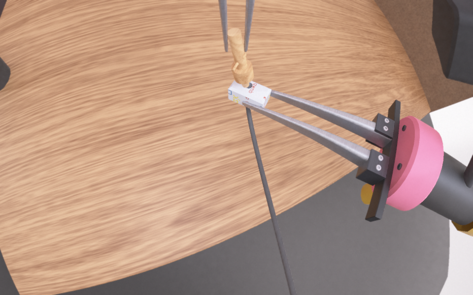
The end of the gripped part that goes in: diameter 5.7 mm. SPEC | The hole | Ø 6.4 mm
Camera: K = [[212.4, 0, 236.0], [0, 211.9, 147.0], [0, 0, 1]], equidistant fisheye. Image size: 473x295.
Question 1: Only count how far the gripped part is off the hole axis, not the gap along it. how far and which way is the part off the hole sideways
2.2 mm left

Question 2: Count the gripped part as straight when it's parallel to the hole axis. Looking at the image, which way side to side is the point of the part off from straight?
Right

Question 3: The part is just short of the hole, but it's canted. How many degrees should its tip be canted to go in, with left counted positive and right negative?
+9.9°

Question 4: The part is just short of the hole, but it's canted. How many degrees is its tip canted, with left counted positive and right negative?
-9.9°
